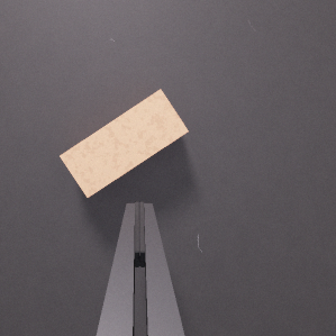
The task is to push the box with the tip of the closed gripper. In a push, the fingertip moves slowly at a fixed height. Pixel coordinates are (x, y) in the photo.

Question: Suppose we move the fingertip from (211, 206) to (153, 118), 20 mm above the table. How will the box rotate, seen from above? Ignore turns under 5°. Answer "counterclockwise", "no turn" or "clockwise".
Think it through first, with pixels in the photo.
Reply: In the photo, it goes mostly up.
The center of mass is at (125, 142).
The push's line passes right of the center of mass.
Pushing up, right of the center of mass, turns it counterclockwise.
Answer: counterclockwise
